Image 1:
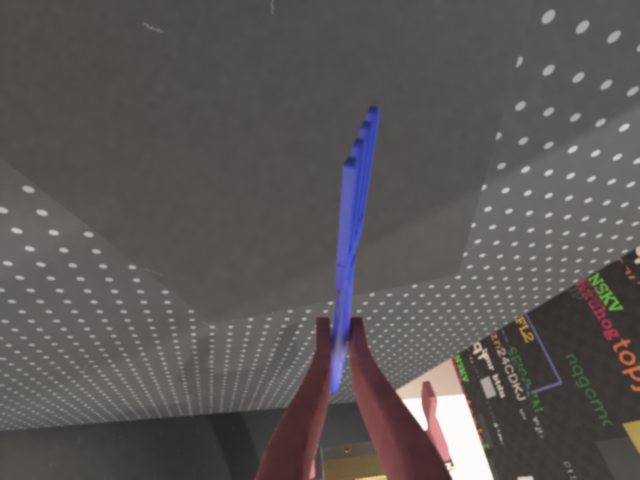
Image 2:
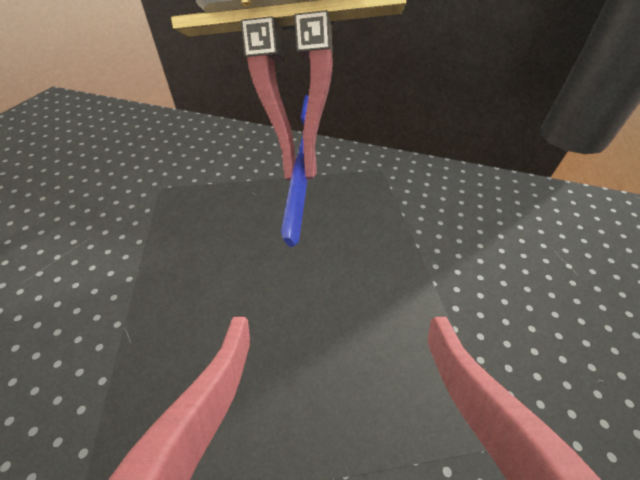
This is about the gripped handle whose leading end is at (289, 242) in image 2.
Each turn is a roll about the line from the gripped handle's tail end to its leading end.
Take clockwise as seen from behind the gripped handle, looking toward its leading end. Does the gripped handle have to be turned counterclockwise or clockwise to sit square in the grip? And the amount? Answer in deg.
18° counterclockwise
